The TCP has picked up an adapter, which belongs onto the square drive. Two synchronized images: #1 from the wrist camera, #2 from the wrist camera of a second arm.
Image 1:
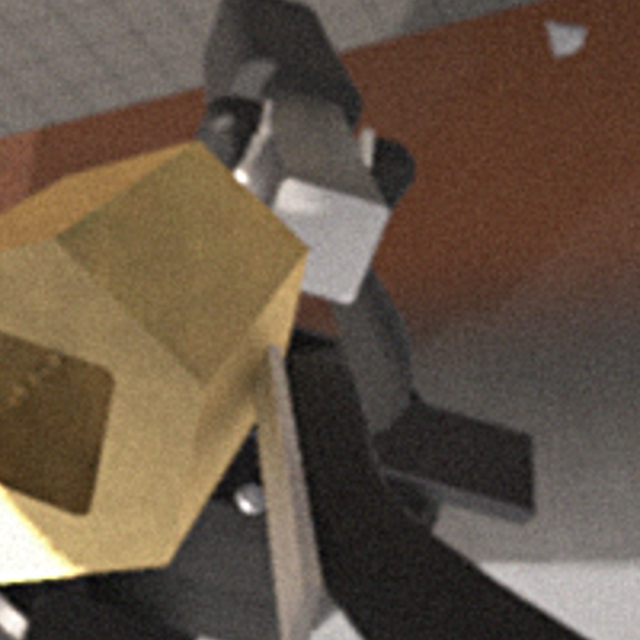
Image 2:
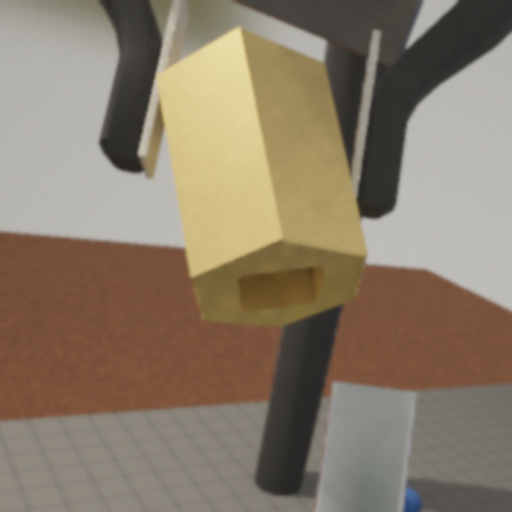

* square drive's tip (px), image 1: (318, 242)
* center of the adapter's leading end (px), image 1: (171, 277)
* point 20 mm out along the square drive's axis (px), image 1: (341, 321)
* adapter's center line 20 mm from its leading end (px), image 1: (96, 350)
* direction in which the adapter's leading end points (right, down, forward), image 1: [0.39, -0.25, 0.88]
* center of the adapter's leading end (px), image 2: (281, 290)
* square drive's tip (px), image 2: (373, 398)
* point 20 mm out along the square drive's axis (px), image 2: (388, 281)
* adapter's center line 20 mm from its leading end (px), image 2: (259, 178)
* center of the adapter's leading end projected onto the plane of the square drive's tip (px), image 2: (266, 379)
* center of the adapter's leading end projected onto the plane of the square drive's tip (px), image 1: (172, 223)

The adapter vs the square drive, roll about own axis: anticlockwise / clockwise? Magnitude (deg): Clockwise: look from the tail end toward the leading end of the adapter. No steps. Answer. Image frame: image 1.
7° anticlockwise

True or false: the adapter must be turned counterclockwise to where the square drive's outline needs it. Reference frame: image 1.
False

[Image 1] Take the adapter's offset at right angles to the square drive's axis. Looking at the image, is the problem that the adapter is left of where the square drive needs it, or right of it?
It's left of it.

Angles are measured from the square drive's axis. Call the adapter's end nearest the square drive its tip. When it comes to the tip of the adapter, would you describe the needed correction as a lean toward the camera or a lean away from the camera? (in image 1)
Toward

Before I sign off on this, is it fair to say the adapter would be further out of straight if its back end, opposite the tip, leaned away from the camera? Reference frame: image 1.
No

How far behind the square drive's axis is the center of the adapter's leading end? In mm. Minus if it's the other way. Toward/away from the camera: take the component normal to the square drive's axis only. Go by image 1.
-4.7

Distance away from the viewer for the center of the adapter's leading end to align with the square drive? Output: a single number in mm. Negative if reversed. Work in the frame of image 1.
+4.7

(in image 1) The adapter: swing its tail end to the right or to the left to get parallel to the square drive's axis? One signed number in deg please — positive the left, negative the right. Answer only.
-18

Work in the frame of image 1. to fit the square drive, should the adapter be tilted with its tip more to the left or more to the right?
left

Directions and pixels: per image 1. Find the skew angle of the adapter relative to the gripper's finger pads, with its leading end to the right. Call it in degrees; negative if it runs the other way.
+19
